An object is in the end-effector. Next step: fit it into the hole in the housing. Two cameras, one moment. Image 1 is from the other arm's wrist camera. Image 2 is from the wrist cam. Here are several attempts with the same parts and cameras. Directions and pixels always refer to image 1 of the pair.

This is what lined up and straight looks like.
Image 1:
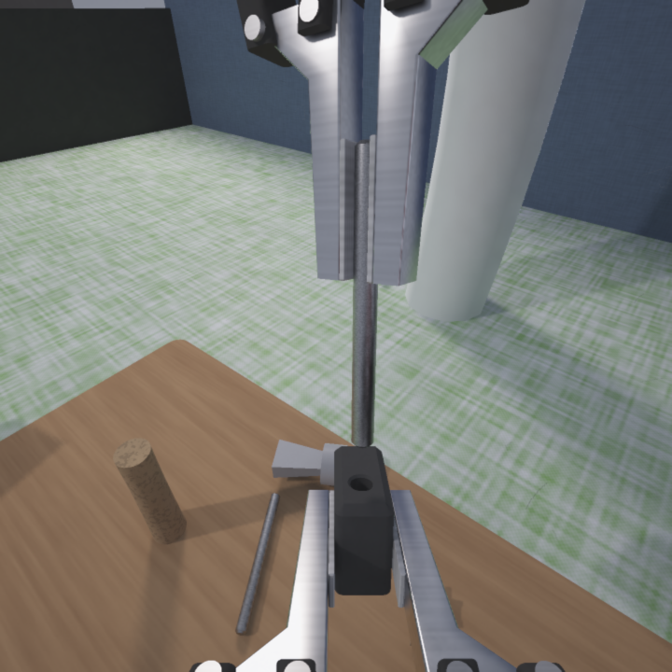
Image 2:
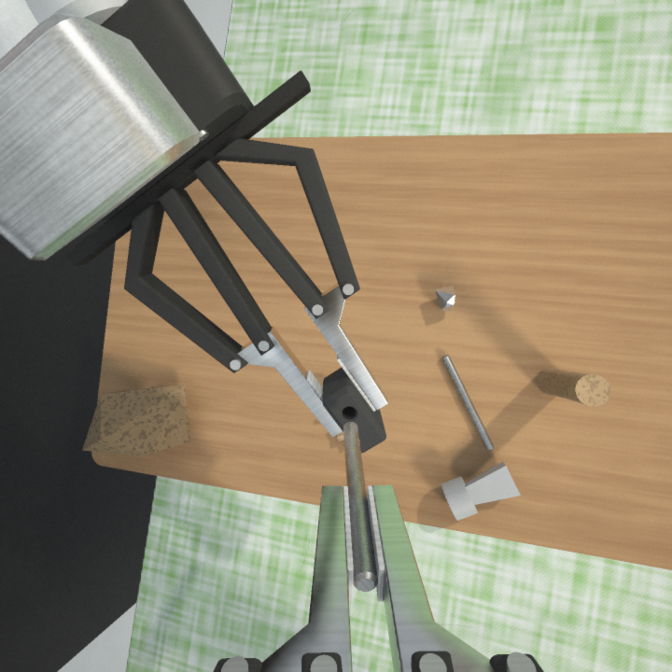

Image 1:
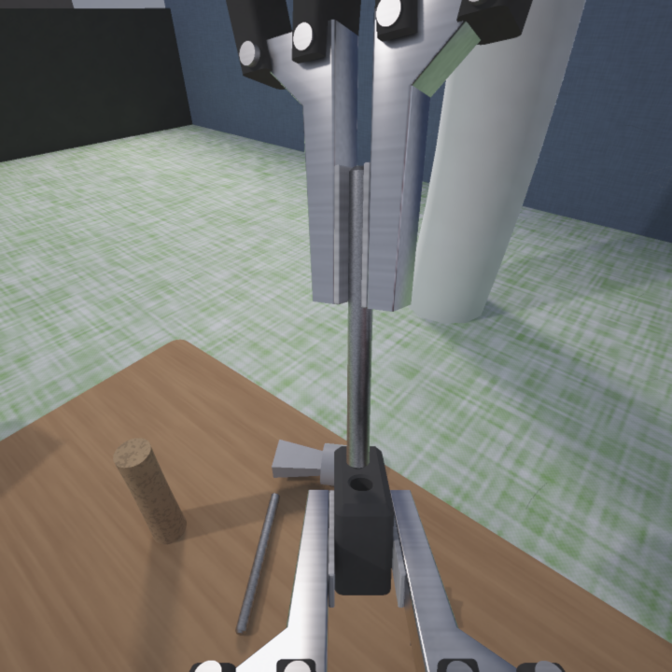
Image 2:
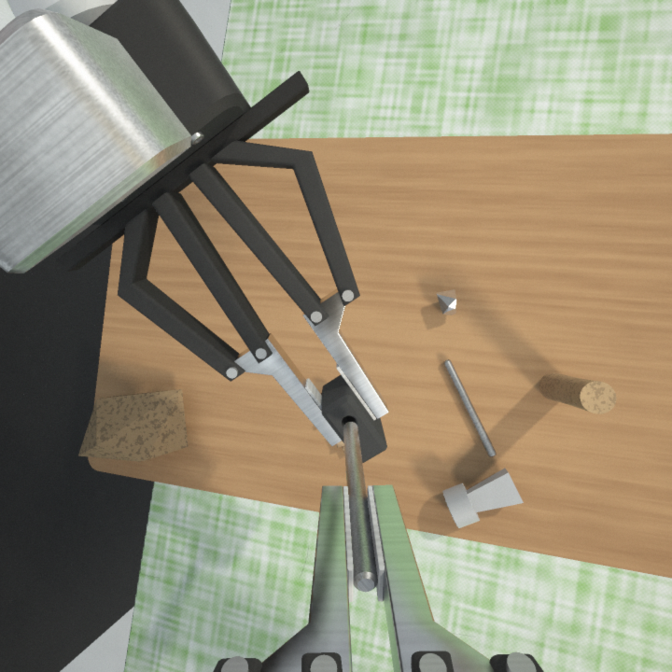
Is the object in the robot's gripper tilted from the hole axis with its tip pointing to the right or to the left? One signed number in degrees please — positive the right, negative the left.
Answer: 0

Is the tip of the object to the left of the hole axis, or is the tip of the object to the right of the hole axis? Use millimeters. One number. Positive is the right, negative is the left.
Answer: -1

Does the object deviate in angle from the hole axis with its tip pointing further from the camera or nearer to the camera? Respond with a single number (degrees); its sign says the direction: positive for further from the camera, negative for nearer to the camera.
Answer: 0

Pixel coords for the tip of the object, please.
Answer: [357, 464]

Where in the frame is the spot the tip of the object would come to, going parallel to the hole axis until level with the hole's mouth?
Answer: [357, 484]

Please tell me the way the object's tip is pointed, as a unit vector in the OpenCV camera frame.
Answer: [0.00, 0.97, 0.26]
